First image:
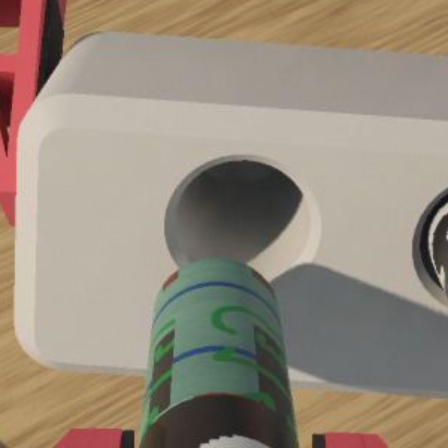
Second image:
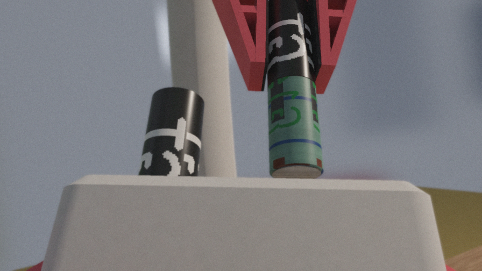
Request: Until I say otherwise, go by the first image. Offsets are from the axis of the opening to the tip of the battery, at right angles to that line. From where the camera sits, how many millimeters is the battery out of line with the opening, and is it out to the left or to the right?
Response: 2 mm, to the left

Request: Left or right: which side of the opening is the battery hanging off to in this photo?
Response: left

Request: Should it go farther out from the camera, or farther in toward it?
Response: Farther in toward the camera, 5 mm.

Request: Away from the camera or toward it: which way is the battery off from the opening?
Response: away

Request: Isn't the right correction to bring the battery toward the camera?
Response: Yes
